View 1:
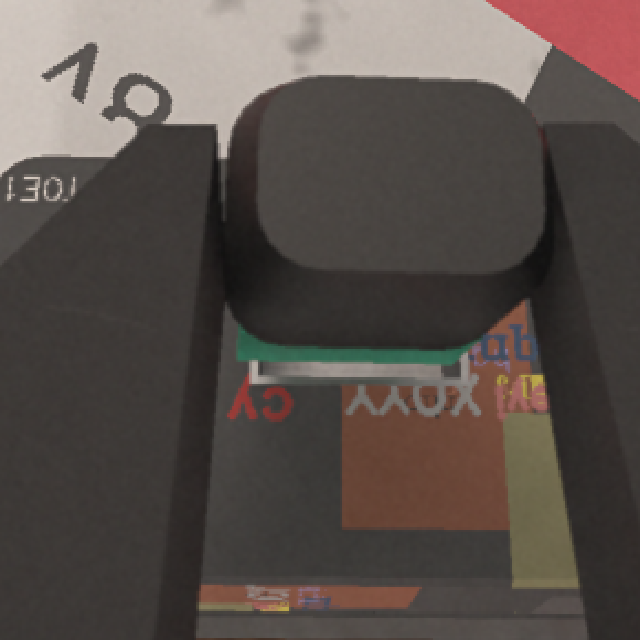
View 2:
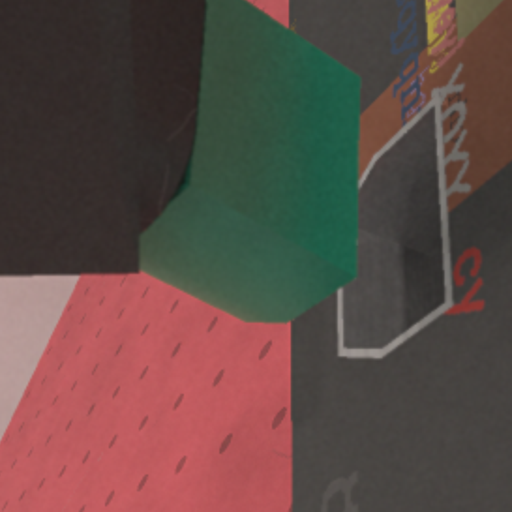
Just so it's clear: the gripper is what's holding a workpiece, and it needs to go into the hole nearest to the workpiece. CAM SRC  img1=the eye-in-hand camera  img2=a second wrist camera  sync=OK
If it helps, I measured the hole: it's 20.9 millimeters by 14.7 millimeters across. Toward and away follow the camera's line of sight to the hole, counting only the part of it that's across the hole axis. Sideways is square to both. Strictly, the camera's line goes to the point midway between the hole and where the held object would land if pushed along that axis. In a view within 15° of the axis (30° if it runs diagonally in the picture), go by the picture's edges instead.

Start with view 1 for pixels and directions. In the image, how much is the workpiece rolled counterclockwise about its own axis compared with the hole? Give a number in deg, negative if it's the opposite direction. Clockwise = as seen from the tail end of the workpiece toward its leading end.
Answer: 0.0

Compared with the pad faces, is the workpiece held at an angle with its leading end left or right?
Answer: left

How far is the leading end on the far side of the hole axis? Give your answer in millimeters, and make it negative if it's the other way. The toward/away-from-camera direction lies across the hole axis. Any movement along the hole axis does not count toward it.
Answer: -2

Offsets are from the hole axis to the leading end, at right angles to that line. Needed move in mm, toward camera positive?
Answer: -2 mm

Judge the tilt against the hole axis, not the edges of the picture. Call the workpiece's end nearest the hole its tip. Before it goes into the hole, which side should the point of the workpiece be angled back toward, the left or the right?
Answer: It should be angled back toward the right.

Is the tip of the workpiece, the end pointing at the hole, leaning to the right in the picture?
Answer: No

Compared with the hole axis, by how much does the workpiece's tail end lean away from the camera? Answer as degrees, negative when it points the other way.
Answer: -7.2

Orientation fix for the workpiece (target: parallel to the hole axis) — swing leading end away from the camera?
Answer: no
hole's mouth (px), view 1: [359, 308]
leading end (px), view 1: [344, 288]
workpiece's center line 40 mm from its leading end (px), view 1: [397, 179]
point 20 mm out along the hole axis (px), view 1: [370, 240]
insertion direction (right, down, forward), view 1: [-0.02, 0.48, 0.88]
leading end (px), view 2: [303, 218]
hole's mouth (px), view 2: [388, 244]
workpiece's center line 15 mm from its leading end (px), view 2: [163, 138]
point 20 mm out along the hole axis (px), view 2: [201, 173]
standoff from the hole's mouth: 11 mm
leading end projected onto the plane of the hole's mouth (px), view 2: [398, 254]
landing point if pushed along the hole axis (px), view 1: [340, 320]

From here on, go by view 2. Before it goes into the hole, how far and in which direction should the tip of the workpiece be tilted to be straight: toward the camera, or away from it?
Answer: 3.7° toward the camera

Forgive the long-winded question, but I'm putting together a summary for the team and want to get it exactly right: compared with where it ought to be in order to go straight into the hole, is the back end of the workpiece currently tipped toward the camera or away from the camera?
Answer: Toward
